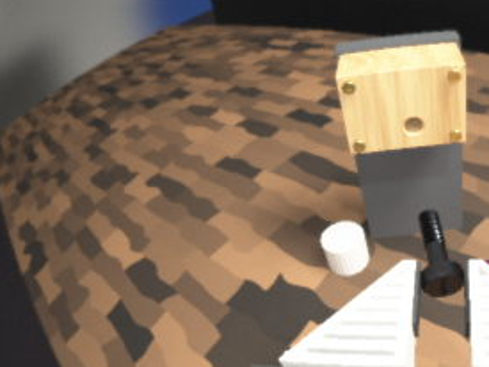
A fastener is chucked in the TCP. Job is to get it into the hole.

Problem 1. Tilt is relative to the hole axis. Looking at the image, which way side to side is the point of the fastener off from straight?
Left
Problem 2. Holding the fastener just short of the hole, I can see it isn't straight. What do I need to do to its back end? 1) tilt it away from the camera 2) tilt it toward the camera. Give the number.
2
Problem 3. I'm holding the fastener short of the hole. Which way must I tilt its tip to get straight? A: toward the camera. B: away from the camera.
B
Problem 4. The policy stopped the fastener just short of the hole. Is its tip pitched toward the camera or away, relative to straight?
Its tip is pitched toward the camera.
